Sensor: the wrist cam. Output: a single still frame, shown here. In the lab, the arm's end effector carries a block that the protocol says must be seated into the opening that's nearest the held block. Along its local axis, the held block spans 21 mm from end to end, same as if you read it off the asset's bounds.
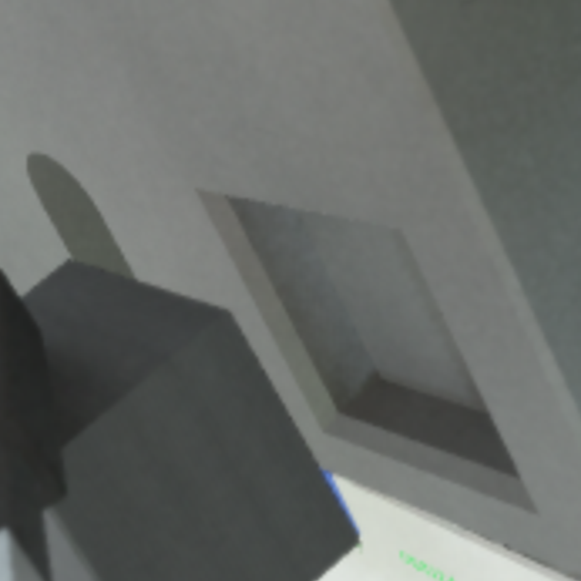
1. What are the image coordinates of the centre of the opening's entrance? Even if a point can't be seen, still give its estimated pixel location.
(357, 342)

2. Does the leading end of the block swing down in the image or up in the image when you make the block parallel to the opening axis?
Down

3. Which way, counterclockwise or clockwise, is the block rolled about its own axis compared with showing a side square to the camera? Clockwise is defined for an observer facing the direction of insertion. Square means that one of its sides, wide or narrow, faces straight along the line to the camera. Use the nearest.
Clockwise

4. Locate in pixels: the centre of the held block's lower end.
(210, 391)

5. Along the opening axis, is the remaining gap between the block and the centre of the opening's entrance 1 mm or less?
No

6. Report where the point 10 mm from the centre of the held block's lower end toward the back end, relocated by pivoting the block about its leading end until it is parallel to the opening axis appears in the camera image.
(122, 460)

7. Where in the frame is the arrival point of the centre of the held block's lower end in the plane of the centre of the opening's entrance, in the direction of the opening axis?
(324, 303)

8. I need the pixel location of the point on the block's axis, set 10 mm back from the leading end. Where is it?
(125, 463)

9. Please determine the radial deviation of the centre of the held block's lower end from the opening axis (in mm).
4
